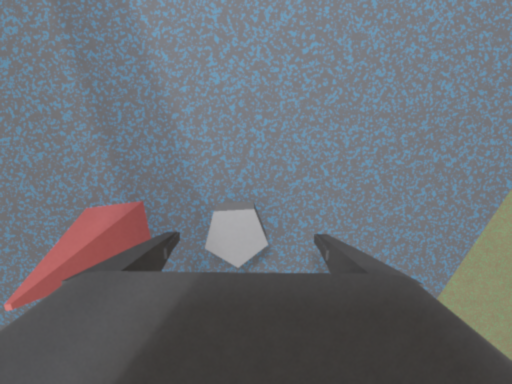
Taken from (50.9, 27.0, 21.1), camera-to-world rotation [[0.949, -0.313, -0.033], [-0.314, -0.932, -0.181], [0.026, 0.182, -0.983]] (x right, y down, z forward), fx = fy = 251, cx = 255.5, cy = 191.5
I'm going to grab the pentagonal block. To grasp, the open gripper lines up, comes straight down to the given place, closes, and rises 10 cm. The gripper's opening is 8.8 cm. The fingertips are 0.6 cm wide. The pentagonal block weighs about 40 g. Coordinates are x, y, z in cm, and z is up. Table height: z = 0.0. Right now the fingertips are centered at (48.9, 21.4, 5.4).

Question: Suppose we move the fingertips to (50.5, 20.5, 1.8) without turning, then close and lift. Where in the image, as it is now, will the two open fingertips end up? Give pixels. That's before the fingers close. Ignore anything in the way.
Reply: (215, 224) and (324, 226)

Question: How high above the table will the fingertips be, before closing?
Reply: 1.8 cm

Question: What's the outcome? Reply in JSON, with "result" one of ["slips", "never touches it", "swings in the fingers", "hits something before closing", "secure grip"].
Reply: {"result": "hits something before closing"}
